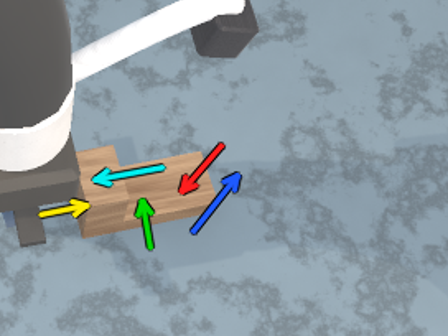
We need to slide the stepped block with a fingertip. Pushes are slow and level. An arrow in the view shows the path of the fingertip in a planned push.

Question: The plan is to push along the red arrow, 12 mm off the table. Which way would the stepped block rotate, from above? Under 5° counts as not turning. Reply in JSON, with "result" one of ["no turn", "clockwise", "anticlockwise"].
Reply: {"result": "clockwise"}
